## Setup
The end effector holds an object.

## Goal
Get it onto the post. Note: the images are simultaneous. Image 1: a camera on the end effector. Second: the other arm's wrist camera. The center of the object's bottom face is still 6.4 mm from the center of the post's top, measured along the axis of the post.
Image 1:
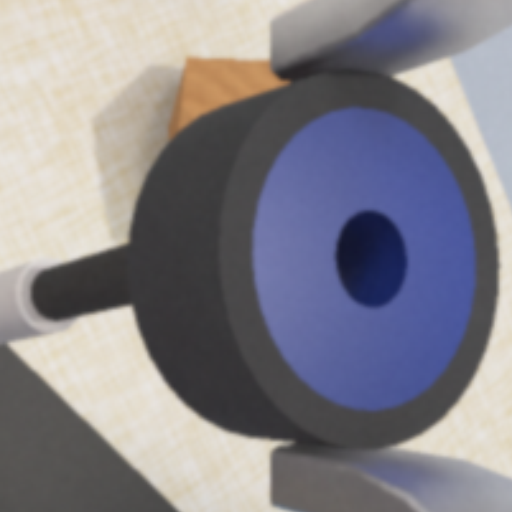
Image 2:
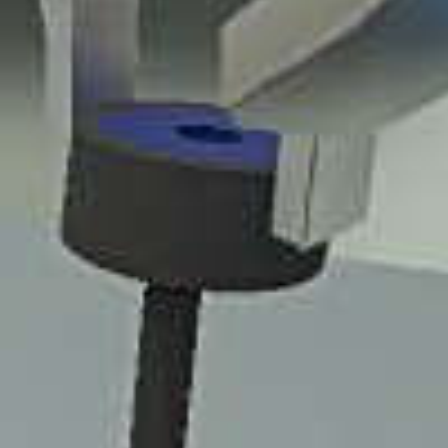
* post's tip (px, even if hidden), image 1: x=241, y=244
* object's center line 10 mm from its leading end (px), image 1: x=322, y=264

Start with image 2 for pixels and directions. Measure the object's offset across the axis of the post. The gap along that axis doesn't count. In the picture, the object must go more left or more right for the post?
More left
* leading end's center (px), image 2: x=190, y=250
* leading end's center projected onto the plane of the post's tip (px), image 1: x=233, y=277
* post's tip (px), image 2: x=173, y=283

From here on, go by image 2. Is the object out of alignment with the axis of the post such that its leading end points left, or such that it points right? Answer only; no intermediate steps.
left
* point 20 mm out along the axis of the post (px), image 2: x=186, y=153
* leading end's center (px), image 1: x=266, y=270
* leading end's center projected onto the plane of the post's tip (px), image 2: x=186, y=290
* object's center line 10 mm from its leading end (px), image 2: x=201, y=185

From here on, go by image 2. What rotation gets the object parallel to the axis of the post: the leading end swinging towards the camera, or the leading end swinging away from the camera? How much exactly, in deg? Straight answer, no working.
3° towards

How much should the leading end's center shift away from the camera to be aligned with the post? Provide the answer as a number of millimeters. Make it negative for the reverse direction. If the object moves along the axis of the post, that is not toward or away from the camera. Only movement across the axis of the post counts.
4

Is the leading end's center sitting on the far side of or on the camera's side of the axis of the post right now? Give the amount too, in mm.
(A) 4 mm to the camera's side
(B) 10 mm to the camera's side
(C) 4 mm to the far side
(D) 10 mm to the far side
A
